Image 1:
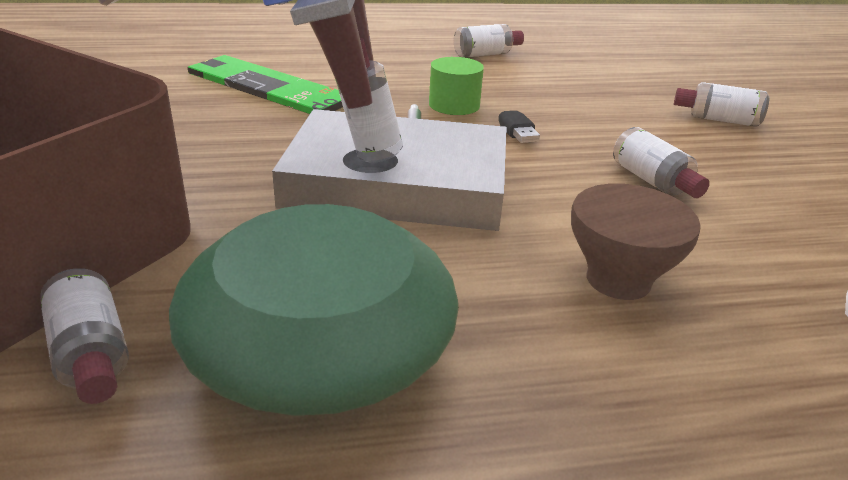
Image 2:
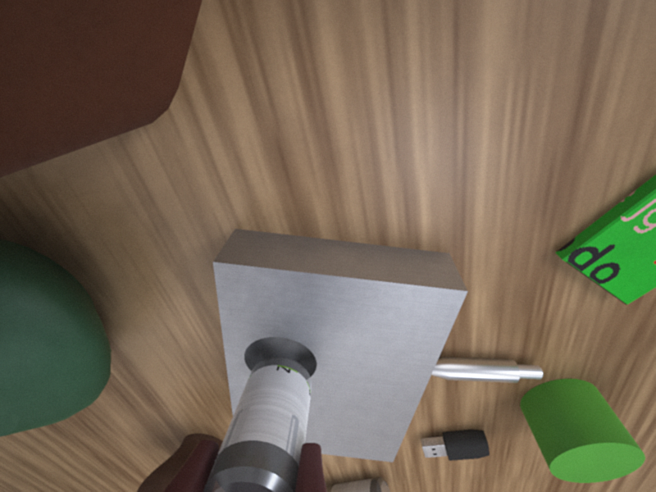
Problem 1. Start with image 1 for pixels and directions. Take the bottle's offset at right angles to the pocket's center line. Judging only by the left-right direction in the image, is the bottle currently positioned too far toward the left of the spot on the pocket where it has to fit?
No
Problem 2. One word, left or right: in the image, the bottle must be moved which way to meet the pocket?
left
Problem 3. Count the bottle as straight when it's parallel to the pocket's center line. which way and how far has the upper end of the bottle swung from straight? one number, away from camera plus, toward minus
+3°
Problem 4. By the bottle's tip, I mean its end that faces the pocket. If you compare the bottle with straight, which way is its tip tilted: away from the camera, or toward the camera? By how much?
Toward the camera, 3 degrees
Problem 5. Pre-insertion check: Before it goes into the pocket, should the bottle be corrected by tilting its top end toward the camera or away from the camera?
Its top end should be tilted 3° toward the camera.
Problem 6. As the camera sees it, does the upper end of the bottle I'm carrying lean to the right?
No
